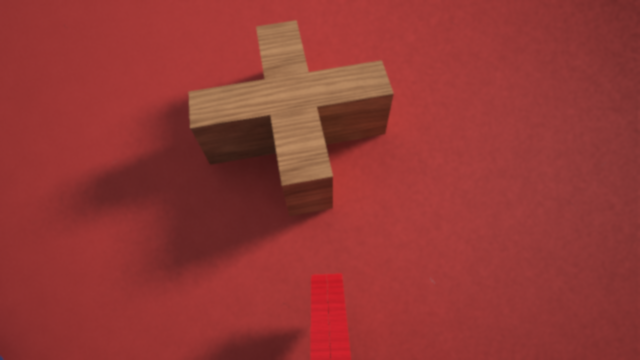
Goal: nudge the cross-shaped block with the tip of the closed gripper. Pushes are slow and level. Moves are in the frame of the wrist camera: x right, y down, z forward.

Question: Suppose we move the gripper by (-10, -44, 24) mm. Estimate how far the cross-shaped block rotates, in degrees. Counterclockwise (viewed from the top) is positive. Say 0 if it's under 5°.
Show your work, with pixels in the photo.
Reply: The push goes from (327, 289) to (304, 174).
In the photo, it goes mostly up.
The center of mass is at (293, 114).
The push's line passes through the center of mass.
Pushing up, through the center of mass, slides it with almost no turn.
Answer: 0

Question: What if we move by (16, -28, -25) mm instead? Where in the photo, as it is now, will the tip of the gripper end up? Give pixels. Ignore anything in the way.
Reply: (378, 223)
